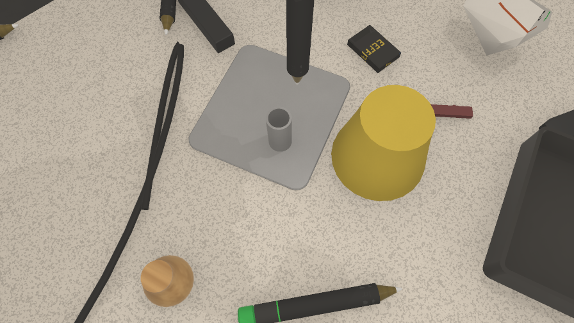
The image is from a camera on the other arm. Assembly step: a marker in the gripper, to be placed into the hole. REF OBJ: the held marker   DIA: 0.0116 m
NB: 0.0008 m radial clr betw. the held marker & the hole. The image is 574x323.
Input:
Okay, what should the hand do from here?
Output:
Shift the marker 11.1 mm left and 6.6 mm closer to the camera. Then slide it straight in.
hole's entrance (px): x=278, y=118
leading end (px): x=297, y=83
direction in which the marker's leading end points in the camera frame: [0.00, 0.39, 0.92]
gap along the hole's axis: 26.8 mm
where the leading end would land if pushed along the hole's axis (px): x=296, y=108
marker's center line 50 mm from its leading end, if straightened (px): x=298, y=20
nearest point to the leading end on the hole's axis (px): x=277, y=94
